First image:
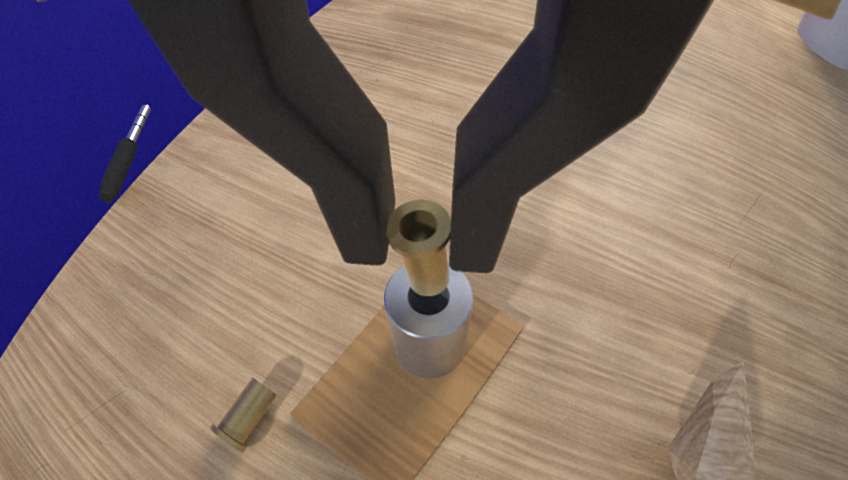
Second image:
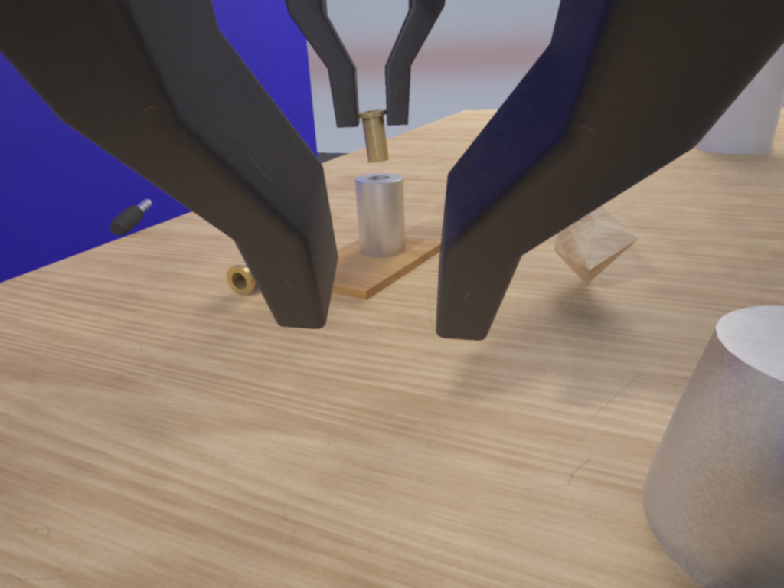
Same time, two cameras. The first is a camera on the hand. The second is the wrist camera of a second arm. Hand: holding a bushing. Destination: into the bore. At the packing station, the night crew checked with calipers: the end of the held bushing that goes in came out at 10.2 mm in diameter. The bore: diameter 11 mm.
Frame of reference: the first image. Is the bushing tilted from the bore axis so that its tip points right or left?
right

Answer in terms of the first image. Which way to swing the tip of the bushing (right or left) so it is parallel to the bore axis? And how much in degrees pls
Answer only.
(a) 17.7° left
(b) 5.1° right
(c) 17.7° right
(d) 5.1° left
d

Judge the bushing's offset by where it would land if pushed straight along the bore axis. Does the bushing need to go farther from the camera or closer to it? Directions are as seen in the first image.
Closer to the camera, by 1.1 mm.

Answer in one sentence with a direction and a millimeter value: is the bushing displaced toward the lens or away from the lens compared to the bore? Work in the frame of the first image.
It is displaced 1.1 mm away from the lens.

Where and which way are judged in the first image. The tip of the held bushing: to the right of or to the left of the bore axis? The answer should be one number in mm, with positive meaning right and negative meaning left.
0.3
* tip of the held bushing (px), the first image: [429, 277]
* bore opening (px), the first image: [428, 296]
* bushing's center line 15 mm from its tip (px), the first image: [422, 244]
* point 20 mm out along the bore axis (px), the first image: [427, 256]
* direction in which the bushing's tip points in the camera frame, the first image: [0.10, 0.56, 0.82]
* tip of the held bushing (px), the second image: [378, 160]
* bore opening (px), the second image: [379, 177]
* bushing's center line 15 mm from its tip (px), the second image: [374, 127]
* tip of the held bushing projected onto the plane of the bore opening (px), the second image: [379, 177]
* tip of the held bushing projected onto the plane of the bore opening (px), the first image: [429, 292]
